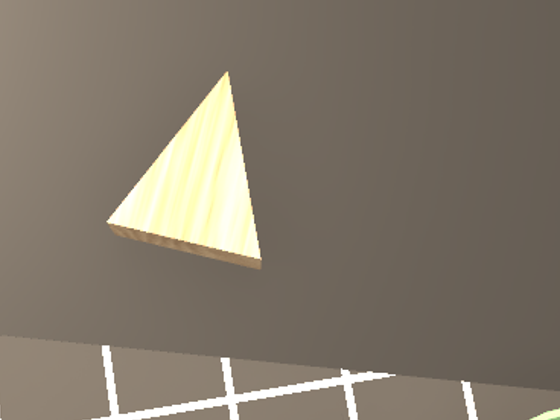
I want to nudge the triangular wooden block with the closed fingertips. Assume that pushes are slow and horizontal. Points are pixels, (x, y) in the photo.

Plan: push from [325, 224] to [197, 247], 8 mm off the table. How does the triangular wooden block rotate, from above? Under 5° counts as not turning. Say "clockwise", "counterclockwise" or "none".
clockwise
